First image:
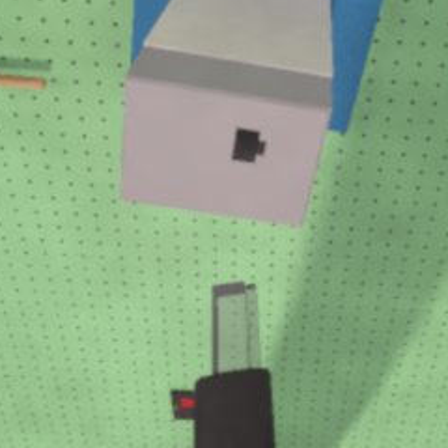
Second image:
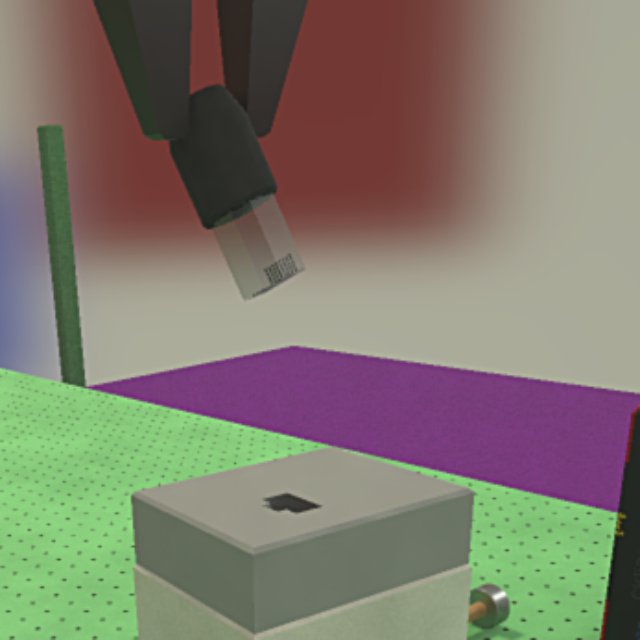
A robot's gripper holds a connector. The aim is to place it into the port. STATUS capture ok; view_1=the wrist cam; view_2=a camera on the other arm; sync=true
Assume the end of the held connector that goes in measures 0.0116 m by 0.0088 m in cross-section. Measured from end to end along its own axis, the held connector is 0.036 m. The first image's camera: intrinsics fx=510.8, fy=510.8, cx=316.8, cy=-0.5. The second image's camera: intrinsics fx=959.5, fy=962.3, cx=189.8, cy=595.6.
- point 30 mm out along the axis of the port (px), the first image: (228, 230)

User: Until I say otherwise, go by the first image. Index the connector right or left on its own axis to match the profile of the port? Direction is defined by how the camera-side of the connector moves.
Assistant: right
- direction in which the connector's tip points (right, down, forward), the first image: [-0.14, -0.75, 0.65]
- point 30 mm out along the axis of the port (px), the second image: (291, 356)

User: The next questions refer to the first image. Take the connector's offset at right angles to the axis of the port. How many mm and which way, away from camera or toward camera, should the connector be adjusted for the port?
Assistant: 2 mm toward the camera.

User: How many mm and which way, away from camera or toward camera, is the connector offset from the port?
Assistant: 2 mm away from the camera.

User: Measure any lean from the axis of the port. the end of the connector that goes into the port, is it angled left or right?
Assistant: left

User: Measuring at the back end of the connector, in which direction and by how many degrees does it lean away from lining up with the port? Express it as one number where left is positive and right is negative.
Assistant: -13°
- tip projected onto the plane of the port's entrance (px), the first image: (254, 151)

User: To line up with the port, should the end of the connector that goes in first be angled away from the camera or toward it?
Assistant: away

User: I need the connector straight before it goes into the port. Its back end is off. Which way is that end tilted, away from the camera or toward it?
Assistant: Away from the camera.

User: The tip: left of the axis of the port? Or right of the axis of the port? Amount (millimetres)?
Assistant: right, 3 mm

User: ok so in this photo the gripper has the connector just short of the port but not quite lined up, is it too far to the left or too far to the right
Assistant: too far to the right
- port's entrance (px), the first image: (245, 145)
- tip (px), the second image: (274, 285)
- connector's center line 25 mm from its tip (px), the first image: (234, 442)
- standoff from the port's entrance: 43 mm
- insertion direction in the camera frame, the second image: [0.05, 0.91, 0.40]
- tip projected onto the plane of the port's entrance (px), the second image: (276, 503)
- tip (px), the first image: (230, 289)
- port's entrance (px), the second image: (291, 502)
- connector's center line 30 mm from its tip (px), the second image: (207, 132)

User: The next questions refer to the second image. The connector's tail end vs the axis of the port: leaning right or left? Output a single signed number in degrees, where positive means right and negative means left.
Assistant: -24

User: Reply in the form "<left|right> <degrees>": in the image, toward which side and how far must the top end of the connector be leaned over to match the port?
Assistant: right 24

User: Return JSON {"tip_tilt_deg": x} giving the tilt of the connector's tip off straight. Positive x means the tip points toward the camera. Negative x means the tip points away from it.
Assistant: {"tip_tilt_deg": 10}

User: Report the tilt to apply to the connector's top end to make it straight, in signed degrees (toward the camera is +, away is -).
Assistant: +10°
